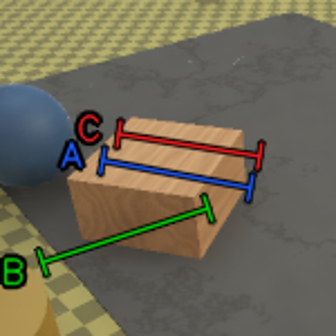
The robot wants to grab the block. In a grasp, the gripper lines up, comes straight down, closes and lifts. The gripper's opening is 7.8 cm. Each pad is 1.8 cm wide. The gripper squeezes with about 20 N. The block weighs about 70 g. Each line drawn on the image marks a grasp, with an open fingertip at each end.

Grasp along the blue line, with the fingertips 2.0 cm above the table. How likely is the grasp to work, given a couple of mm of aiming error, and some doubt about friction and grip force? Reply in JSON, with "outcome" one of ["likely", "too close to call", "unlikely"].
{"outcome": "likely"}
